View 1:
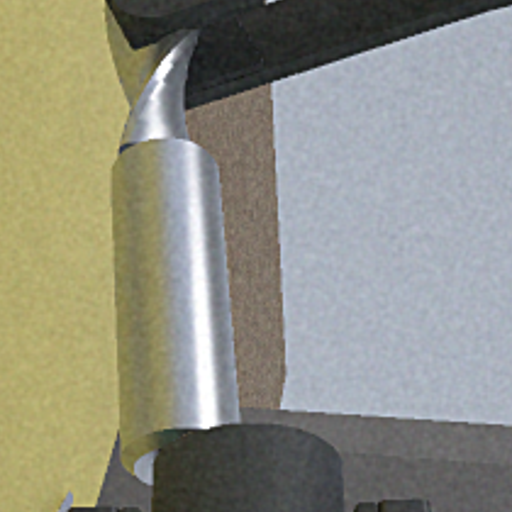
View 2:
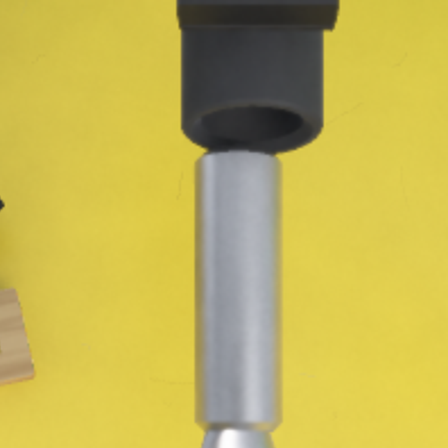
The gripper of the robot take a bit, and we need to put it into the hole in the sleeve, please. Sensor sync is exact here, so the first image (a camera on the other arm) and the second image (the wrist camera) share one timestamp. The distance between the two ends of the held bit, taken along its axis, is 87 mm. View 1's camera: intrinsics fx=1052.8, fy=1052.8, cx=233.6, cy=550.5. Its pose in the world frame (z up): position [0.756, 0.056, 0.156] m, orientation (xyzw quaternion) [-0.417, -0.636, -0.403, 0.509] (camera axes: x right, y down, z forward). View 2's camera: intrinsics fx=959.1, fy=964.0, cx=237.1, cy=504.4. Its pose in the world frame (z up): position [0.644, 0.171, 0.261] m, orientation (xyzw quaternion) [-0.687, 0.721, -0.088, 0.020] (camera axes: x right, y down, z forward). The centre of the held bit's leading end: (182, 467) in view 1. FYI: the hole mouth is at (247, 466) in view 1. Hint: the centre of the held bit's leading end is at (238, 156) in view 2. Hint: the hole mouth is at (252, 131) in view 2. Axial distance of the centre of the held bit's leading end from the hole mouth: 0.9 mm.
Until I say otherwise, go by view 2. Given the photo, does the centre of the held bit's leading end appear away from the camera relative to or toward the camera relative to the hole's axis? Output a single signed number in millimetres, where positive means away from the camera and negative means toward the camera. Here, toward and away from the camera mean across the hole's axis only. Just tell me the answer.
6.7

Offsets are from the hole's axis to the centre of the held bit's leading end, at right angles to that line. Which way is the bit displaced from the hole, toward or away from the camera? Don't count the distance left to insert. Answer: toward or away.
away

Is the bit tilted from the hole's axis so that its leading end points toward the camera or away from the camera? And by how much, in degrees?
3° toward
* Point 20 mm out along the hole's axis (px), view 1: (243, 301)
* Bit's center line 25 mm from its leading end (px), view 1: (170, 269)
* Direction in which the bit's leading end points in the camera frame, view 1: [0.07, 0.93, -0.37]
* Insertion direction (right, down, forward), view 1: [0.02, 0.93, -0.37]
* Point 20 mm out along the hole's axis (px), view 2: (252, 278)
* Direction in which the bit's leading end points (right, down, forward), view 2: [0.00, -1.00, -0.06]
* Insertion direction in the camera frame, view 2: [0.00, -1.00, 0.00]
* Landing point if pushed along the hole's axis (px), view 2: (238, 149)
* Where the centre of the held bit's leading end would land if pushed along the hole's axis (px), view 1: (182, 475)
